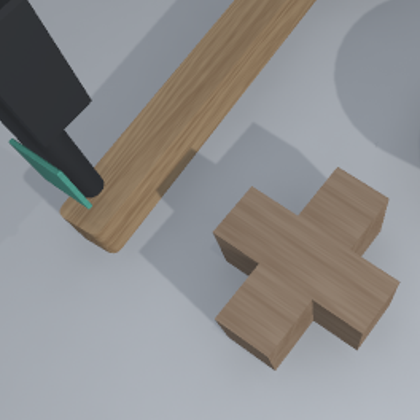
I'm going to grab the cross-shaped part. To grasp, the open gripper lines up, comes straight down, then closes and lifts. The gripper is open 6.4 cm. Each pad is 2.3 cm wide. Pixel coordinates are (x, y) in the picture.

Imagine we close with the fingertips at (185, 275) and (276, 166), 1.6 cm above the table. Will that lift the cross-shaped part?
Yes.
